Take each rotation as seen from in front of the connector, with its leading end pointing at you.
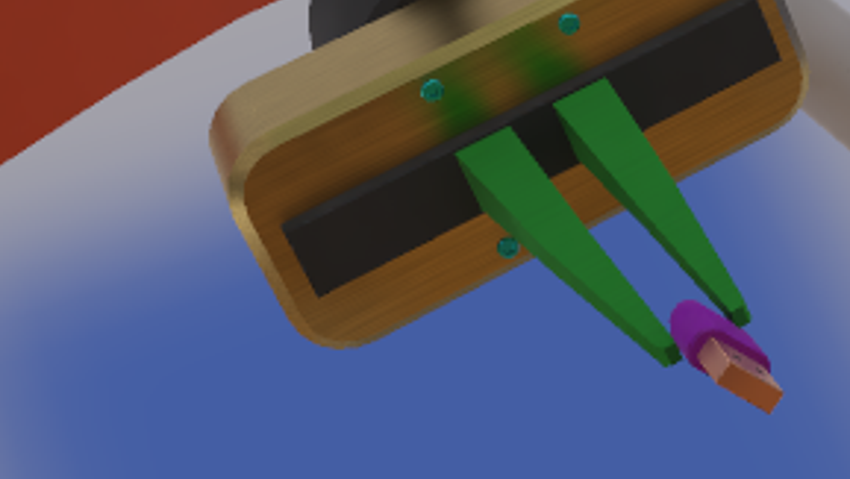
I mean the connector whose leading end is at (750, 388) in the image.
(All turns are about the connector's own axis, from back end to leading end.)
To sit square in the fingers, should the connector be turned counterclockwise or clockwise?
clockwise
